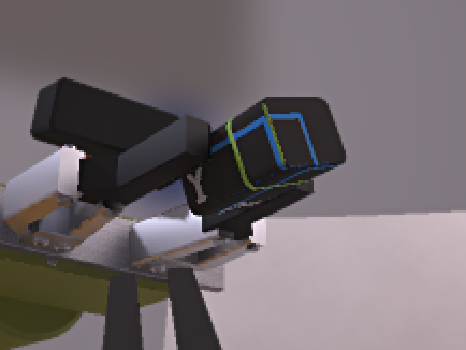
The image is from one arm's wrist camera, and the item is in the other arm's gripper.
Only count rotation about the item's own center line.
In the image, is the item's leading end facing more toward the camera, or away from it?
Toward
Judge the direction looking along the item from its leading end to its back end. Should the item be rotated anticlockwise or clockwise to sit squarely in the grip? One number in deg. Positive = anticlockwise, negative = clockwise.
-20
